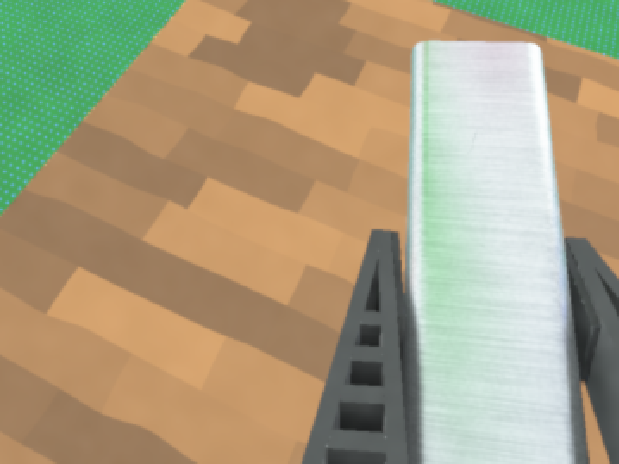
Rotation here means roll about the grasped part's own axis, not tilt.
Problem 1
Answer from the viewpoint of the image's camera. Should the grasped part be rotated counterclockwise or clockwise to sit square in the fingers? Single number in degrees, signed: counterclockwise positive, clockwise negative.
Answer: -4
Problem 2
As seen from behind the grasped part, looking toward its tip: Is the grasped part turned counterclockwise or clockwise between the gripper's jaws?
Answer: Counterclockwise
